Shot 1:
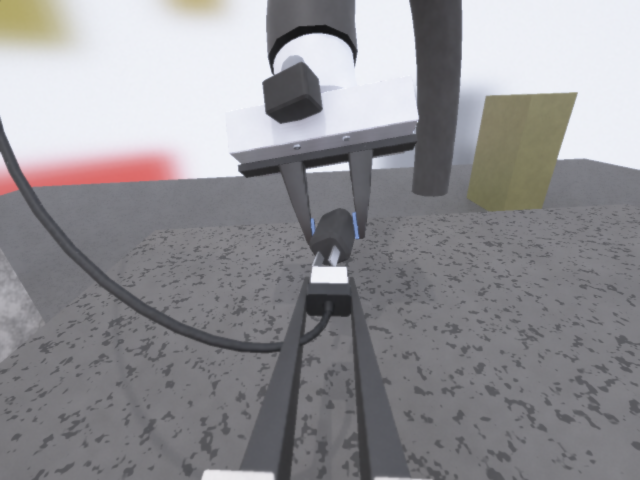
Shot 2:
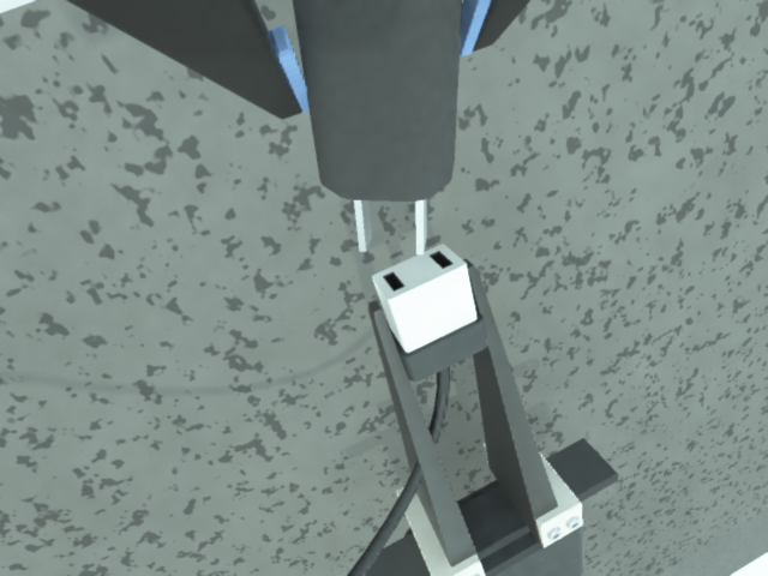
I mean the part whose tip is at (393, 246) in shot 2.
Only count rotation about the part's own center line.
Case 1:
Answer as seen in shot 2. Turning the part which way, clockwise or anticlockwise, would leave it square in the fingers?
Anticlockwise
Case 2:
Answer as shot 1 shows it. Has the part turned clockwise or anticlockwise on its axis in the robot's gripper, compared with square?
Anticlockwise
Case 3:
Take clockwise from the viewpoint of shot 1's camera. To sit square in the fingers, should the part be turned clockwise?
Yes
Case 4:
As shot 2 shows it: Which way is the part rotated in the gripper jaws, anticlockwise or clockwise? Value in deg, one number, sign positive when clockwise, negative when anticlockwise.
22
